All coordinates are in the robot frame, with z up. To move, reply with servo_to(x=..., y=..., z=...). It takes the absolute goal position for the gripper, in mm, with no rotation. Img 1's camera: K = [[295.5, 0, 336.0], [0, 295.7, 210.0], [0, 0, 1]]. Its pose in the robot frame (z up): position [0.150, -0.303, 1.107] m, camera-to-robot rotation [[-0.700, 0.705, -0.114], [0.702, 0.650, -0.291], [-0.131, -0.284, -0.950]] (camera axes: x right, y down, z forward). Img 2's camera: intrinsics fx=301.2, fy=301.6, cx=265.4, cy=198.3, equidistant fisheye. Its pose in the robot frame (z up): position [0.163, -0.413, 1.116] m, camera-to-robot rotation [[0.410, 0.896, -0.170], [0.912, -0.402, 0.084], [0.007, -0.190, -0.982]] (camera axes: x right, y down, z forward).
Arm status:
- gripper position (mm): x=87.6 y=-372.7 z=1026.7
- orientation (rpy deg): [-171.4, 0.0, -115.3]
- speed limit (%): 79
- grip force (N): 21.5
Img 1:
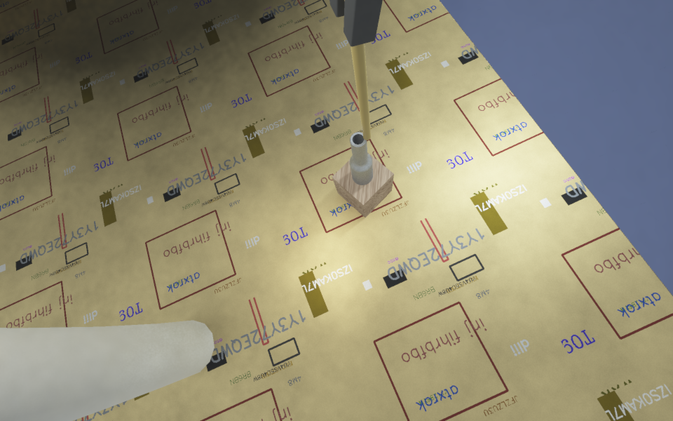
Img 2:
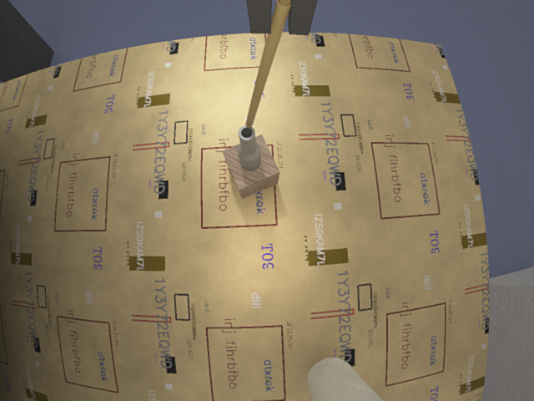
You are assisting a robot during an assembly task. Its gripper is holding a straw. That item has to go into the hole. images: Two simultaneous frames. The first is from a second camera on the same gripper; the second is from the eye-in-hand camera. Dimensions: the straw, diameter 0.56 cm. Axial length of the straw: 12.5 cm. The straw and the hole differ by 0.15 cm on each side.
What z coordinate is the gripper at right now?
1026.7
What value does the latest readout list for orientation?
[-171.4, 0.0, -115.3]
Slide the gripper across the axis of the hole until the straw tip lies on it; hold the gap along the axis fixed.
servo_to(x=92.6, y=-376.9, z=1026.7)
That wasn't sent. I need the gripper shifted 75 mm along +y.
servo_to(x=87.6, y=-297.7, z=1026.7)
